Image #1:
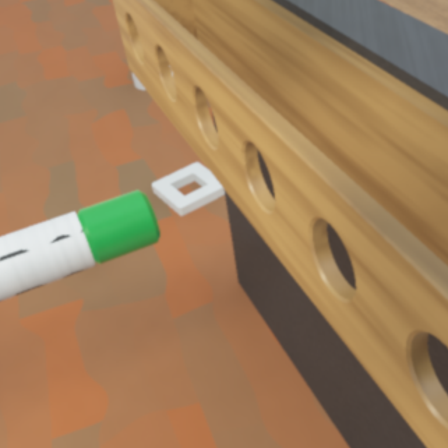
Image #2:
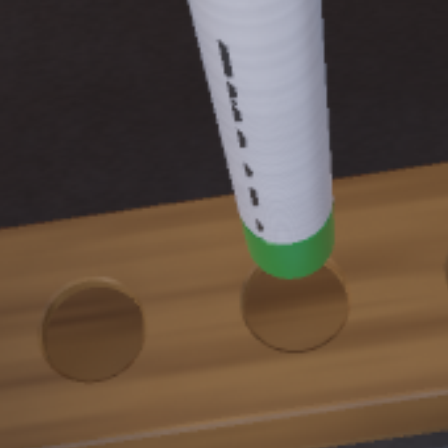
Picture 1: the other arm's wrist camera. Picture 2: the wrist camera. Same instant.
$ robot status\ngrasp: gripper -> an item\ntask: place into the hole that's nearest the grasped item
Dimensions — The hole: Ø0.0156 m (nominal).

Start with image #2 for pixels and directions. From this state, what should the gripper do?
It's lined up and straight, so slide it straight in.
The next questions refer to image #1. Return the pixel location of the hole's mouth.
(257, 177)
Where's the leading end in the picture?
(151, 215)
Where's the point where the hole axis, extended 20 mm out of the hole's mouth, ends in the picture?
(171, 207)
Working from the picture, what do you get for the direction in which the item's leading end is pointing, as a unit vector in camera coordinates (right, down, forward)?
[0.90, -0.35, 0.27]
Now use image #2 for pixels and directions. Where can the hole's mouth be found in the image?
(295, 299)
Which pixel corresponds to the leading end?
(291, 239)
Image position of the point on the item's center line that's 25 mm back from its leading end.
(279, 163)
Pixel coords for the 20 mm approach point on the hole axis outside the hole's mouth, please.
(288, 254)
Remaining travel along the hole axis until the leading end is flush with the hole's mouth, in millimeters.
24.2 mm
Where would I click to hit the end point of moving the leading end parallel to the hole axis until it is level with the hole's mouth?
(298, 295)
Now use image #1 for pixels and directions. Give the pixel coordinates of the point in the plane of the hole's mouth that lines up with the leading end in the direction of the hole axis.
(256, 178)
